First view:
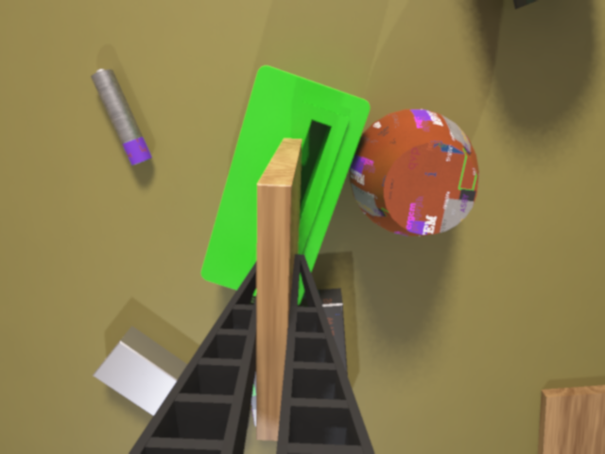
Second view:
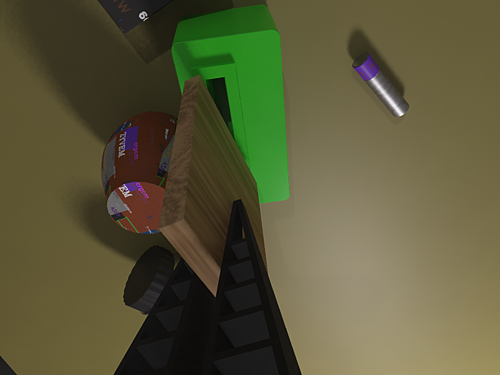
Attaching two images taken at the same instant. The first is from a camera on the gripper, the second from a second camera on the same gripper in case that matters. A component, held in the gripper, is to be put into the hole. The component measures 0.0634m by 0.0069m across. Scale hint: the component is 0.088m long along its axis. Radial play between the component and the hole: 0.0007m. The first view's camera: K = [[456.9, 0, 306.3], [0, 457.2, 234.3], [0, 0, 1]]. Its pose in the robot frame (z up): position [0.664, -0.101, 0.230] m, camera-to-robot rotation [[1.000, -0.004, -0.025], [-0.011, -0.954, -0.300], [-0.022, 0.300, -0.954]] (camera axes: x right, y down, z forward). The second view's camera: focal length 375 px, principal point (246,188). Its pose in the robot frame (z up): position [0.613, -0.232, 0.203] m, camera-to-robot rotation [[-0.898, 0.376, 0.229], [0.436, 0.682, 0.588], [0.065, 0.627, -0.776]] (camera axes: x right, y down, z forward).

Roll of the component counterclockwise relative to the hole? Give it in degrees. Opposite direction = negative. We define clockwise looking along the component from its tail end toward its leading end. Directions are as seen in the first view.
16

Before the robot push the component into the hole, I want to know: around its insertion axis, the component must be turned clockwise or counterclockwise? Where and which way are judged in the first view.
Clockwise

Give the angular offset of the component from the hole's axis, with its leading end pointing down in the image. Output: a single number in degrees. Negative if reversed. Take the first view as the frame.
0

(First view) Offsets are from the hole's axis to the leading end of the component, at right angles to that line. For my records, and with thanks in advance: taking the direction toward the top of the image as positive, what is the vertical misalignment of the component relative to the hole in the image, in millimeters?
-6.2 mm
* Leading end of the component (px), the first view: (290,218)
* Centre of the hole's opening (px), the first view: (296,199)
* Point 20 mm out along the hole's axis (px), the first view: (294,211)
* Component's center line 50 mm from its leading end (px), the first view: (282,263)
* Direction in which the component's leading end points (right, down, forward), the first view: [0.01, -0.31, 0.95]
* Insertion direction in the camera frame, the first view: [0.02, -0.30, 0.95]
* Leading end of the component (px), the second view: (224,136)
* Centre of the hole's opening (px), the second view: (226,141)
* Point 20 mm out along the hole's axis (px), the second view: (227,164)
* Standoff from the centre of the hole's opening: 6.8 mm
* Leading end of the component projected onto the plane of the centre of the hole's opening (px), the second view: (224,129)
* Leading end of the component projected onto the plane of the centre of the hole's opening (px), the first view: (291,213)
